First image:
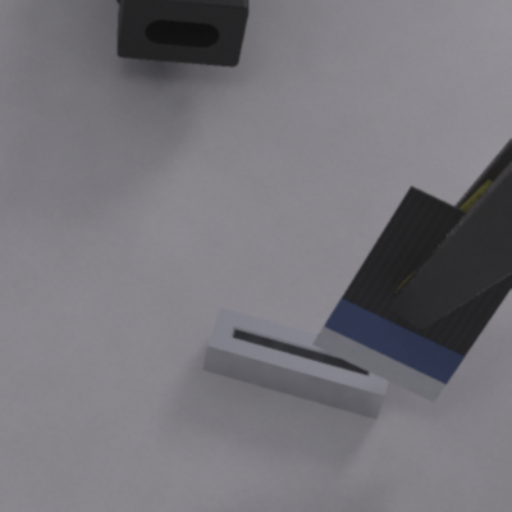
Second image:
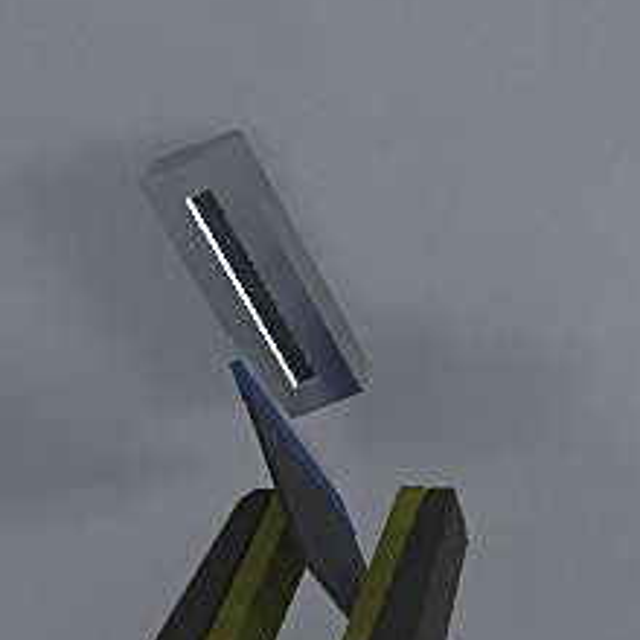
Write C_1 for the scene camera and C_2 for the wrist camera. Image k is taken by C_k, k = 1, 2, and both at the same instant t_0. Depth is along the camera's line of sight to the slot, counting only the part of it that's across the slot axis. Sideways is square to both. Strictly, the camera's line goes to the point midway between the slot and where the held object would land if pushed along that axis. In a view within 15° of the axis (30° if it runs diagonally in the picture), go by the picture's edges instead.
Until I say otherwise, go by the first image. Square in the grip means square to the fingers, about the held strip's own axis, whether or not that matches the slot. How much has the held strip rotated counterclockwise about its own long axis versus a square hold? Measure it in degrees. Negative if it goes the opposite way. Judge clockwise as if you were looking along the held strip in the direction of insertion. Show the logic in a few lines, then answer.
Across its leading end, its midline runs from [313, 343] to [434, 400]
Square in the fingers, that would run from [316, 335] to [431, 409]
So it's rolled about 14° counterclockwise
Answer: 14
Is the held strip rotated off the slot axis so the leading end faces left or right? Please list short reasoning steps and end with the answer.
Leading end at [373, 372]
10 mm back along its center line: [403, 326]
If it were straight, that would be at [386, 331]
The difference has a component of 15.2 px right
At about 6.63 px/mm, that's 15.2 / 6.63 = 2.3 mm
Its rear end leans asin(2.3 / 10) = 13° that way, so its leading end points left
Answer: left
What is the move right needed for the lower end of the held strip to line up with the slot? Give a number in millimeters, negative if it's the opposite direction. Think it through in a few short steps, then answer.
Leading end at [373, 372], slot at [301, 350]
Gap along the axis ≈ 2.8 mm
Pushed straight in, it lands at [370, 383]
Its miss has a component of 75.4 px right
Scale that way ≈ 6.4 px/mm
Offset = 75.4 / 6.4 = 11.8 mm
Answer: -11.8
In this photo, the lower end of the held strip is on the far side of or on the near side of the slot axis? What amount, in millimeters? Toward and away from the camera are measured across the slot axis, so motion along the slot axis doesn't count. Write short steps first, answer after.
The first image: leading end at [373, 372], slot at [301, 350]
The second image: leading end at [279, 411], slot at [254, 291]
Let g be the gap along the axis, d the offset away from the first image's camera, and s the offset to the right in the first image
s ≈ 11.8 mm
In the first image it looks -0.2 mm out along the axis: 0.65 g + 0.76 d - 0.02 s = -0.2
In the second image it looks 10.3 mm out along the axis: 0.45 g - 0.62 d + 0.64 s = 10.3
Solving: g = 2.8 mm, d = -2.4 mm
Answer: near side, 2.4 mm
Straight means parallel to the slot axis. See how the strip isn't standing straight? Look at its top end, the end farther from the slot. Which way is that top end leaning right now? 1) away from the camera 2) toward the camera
1
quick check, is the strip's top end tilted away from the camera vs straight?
yes
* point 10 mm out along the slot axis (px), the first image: [312, 310]
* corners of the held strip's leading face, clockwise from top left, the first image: [313, 342], [434, 399], [433, 402], [313, 345]
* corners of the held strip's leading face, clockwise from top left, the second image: [222, 341], [231, 336], [332, 475], [324, 480]
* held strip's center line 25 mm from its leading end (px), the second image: [340, 573]
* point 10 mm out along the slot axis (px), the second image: [234, 339]
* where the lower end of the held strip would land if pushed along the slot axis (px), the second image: [284, 397]
